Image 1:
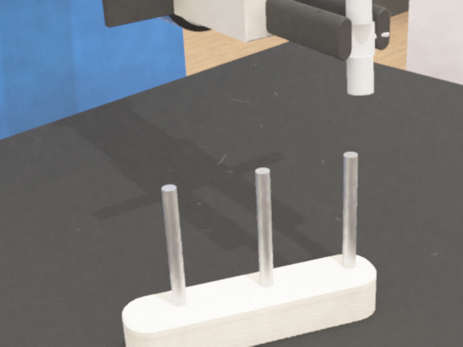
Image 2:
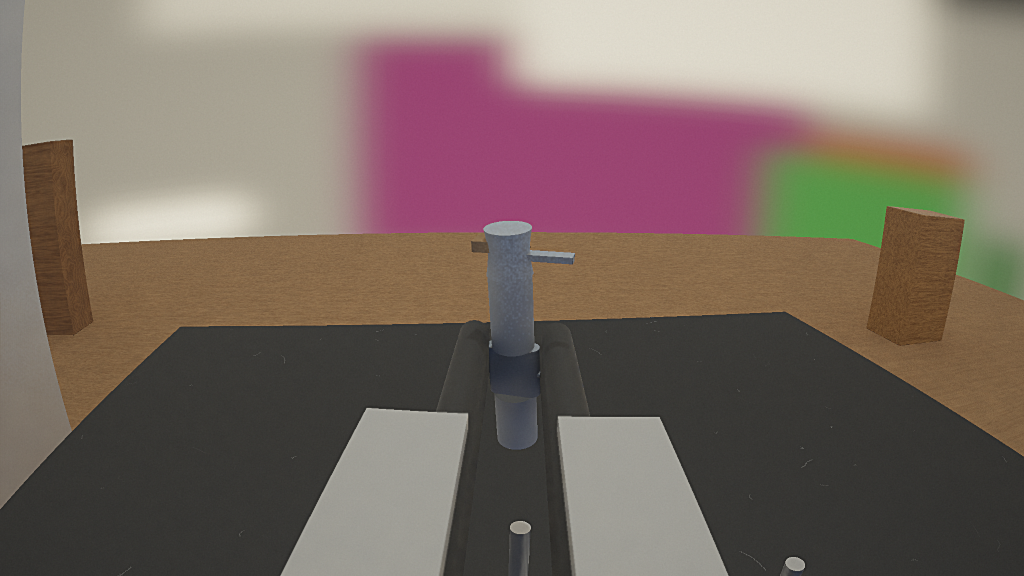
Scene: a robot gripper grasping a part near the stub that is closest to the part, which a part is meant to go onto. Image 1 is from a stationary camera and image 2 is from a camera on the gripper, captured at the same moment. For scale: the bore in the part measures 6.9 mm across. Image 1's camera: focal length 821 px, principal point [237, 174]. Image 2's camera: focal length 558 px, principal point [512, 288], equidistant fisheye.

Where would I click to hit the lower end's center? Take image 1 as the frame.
[360, 92]
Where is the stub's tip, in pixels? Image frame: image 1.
[350, 154]
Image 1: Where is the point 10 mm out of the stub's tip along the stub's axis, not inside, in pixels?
[351, 134]
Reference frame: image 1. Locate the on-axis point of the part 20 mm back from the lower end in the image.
[359, 47]
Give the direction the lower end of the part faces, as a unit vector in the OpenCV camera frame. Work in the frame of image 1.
[0.07, 0.95, 0.30]
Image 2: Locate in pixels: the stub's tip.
[520, 527]
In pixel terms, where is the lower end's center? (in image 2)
[517, 437]
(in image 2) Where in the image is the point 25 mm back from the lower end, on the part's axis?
[514, 363]
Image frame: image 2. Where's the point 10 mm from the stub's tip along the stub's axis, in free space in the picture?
[521, 502]
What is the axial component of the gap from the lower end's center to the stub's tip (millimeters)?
30.7
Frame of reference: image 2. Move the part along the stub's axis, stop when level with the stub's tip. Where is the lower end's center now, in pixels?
[514, 519]
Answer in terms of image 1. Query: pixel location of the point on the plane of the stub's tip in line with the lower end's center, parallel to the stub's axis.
[359, 156]
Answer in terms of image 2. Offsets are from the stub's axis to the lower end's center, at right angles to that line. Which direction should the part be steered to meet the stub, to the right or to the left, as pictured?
It should be steered to the right.
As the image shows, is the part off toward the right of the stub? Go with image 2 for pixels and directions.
No
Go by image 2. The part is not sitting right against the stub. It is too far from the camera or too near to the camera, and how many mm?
Too far from the camera, by 3.7 mm.
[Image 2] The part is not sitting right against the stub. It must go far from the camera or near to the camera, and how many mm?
Near to the camera, by 3.7 mm.
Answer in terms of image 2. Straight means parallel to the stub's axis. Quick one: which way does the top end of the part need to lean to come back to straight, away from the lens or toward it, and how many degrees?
Away from the lens, 7.8°
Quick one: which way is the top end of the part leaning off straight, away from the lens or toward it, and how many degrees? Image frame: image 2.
Toward the lens, 7.8°
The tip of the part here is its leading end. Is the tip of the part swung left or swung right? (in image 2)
It's swung right.
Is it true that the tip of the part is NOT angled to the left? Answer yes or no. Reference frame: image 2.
yes
